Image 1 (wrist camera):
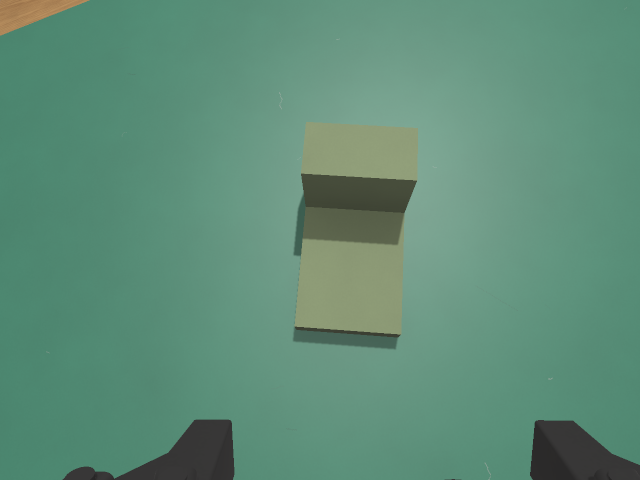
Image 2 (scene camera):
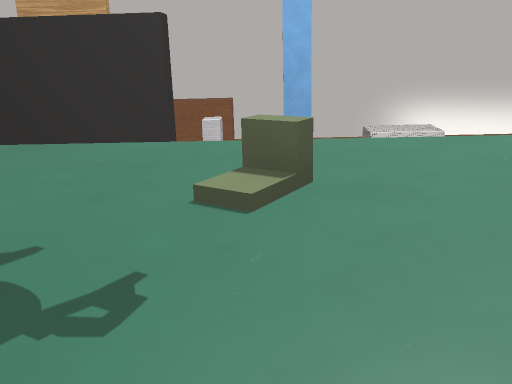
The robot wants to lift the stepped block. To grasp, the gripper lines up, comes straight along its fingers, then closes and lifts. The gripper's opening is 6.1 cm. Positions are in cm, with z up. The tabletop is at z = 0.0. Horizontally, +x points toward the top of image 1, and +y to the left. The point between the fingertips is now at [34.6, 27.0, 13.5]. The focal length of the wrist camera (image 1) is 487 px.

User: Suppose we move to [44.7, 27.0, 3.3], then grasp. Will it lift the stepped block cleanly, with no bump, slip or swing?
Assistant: Yes

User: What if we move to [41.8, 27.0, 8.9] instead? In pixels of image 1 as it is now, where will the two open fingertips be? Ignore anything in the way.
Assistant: [270, 207] and [450, 206]

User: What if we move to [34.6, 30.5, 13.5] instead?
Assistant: [66, 447] and [360, 448]

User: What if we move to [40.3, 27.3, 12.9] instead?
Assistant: [236, 204] and [479, 202]
